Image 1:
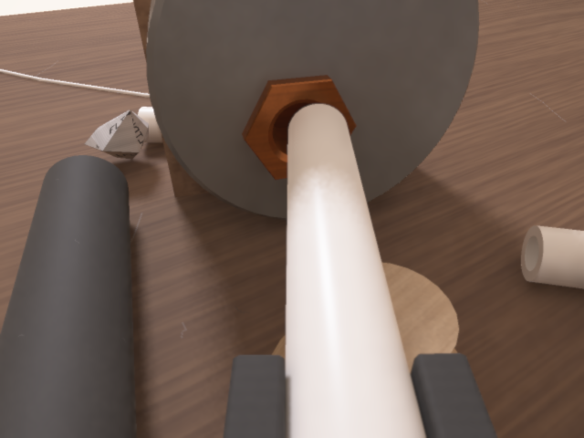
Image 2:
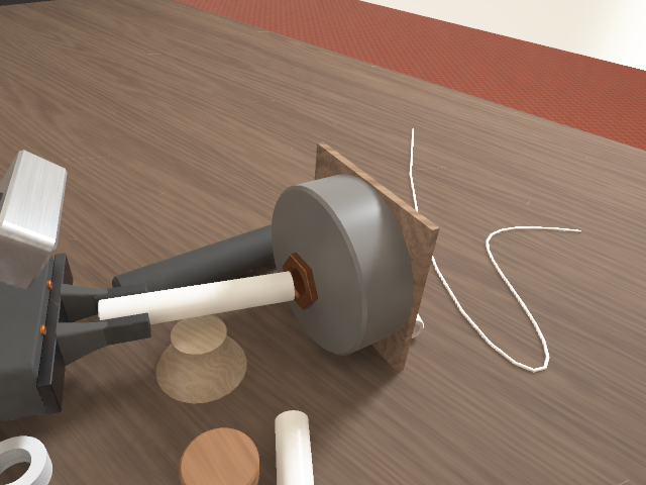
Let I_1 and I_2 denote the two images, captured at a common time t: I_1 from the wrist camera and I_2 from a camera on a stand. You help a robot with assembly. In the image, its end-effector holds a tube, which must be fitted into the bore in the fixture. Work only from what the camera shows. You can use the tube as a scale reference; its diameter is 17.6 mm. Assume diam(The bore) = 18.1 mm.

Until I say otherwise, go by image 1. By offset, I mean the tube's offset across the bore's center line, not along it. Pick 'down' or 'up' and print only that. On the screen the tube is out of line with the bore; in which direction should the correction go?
down
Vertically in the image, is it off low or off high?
High
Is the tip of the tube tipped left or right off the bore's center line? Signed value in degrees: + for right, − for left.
14.2
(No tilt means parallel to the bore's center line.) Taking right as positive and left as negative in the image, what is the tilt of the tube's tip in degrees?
14.2°
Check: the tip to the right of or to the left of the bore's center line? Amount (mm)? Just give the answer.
3.2 mm right
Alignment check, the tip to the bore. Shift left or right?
Left
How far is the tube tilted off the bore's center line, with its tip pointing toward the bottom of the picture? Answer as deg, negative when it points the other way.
-0.3
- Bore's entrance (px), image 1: (302, 133)
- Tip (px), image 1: (317, 132)
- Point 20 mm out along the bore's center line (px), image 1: (321, 163)
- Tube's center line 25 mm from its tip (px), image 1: (322, 175)
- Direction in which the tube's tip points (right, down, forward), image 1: [0.00, -0.60, 0.80]
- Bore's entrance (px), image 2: (296, 282)
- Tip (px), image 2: (290, 285)
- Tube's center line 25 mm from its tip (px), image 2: (249, 292)
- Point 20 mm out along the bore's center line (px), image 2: (267, 293)
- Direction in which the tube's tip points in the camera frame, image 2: [0.95, -0.13, 0.29]
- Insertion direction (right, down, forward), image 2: [0.84, -0.27, 0.47]
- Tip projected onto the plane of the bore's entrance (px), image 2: (299, 282)
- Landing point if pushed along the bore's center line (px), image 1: (312, 124)
